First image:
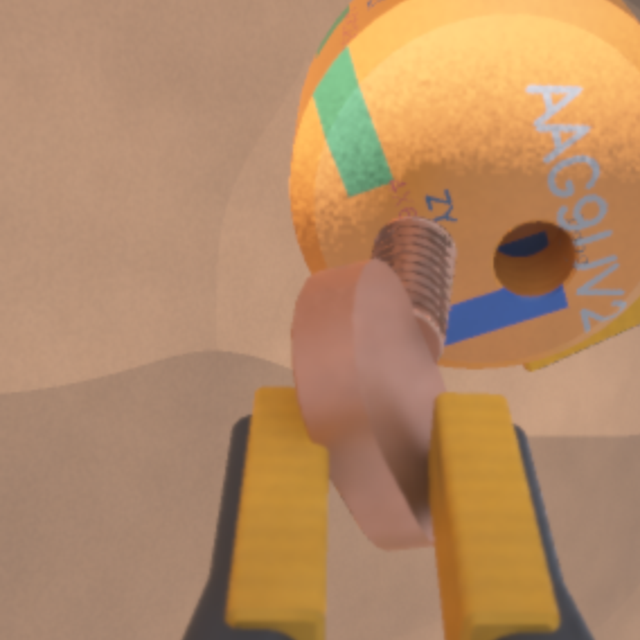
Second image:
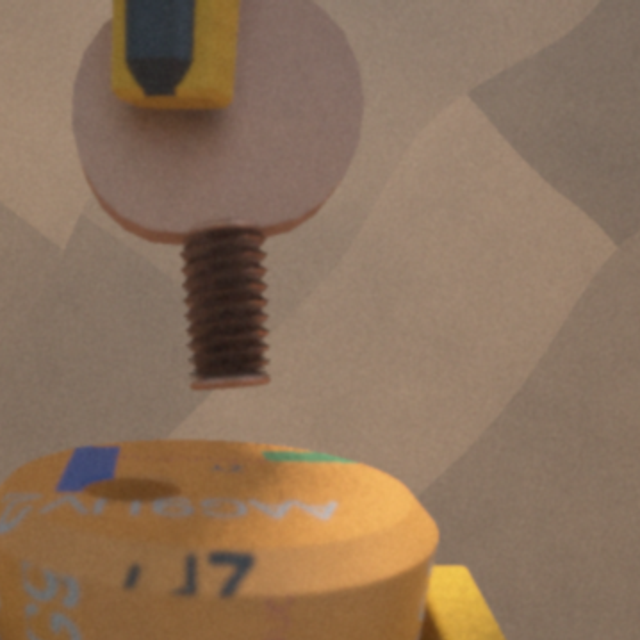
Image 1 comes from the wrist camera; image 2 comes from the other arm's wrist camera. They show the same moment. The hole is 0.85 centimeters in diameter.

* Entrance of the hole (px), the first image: [534, 261]
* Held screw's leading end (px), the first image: [415, 250]
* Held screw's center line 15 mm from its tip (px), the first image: [395, 358]
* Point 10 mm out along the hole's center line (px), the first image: [549, 311]
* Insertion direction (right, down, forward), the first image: [-0.03, -0.67, 0.75]
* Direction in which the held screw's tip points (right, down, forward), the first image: [0.12, -0.77, 0.62]
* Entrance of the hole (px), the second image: [132, 486]
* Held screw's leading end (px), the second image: [230, 386]
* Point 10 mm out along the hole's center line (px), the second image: [132, 362]
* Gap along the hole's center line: 7.0 mm
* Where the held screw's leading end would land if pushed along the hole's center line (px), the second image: [226, 461]
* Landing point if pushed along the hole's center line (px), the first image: [412, 217]
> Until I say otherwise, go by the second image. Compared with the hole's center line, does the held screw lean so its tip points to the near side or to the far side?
Near side
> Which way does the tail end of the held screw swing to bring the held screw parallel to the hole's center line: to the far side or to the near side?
Near side
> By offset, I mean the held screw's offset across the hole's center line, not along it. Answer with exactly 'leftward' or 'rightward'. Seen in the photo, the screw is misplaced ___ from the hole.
rightward
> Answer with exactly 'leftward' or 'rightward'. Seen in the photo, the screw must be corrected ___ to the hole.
leftward
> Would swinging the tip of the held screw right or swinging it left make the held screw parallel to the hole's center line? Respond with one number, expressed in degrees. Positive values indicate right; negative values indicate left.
-6.1
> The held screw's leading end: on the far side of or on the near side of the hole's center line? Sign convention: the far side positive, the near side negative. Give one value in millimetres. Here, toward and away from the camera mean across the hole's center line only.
10.6
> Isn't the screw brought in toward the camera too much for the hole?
No
